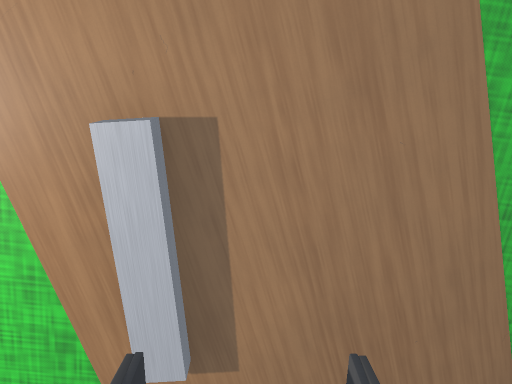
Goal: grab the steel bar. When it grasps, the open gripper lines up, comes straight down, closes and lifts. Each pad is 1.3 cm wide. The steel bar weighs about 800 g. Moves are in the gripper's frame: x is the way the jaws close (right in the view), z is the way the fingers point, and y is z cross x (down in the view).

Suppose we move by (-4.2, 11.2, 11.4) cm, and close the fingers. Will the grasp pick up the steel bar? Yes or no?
No
